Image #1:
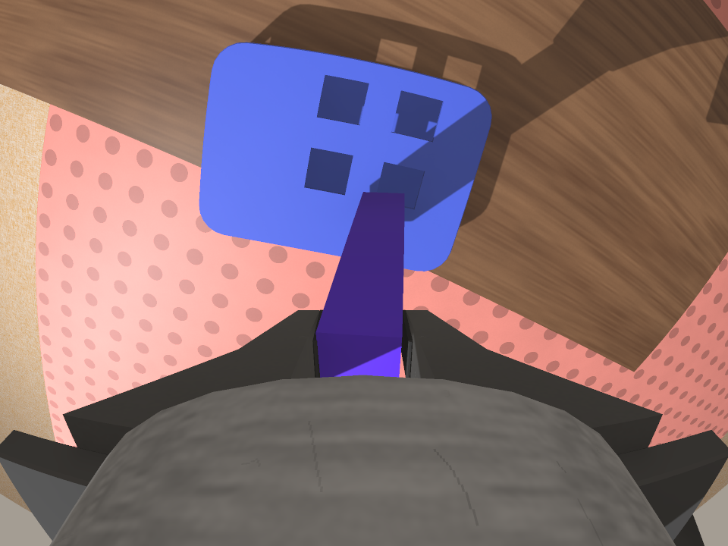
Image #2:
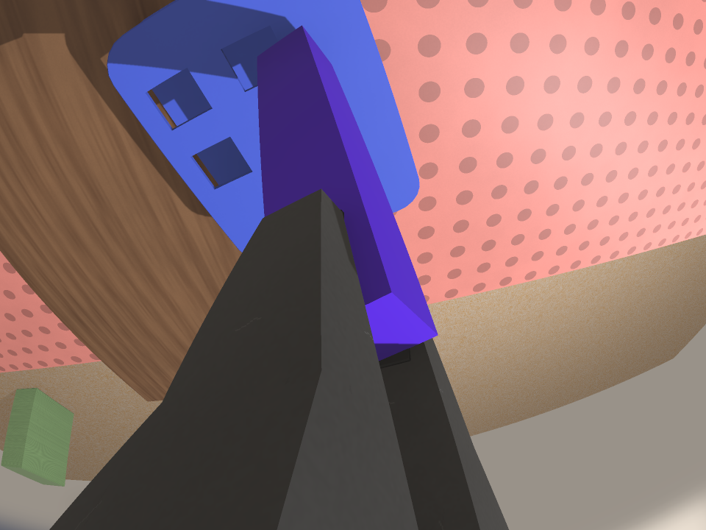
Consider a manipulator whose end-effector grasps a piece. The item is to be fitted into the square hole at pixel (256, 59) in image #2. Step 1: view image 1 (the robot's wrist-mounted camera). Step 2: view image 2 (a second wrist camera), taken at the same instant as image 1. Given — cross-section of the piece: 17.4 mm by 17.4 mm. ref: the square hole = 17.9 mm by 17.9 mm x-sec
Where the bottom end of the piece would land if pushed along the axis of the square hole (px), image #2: (294, 56)
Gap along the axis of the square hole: 4.1 mm
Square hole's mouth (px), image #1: (399, 186)
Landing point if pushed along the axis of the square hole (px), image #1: (382, 208)
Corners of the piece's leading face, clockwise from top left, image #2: (256, 56), (302, 25), (331, 64), (288, 92)
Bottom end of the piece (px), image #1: (383, 212)
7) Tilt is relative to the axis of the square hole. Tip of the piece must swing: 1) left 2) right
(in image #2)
2
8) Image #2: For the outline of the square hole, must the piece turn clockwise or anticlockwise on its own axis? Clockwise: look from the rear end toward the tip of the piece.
Clockwise
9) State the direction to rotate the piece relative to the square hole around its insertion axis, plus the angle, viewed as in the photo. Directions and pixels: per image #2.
clockwise, 12°
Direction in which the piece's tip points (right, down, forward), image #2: [-0.20, -0.78, 0.59]
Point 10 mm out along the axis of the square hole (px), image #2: (255, 68)
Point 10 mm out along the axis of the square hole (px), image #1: (401, 193)
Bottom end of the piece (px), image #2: (294, 60)
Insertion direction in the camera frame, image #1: [0.00, -0.48, 0.88]
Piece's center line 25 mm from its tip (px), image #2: (302, 93)
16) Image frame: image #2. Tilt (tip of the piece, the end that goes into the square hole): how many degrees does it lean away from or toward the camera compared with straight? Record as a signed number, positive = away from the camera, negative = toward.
-5°
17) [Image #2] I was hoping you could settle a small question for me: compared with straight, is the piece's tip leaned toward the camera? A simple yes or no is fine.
Yes
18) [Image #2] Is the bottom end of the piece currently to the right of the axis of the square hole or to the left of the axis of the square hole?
Right
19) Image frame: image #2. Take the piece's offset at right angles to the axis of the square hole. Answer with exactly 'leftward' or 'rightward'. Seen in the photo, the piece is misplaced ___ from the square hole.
rightward
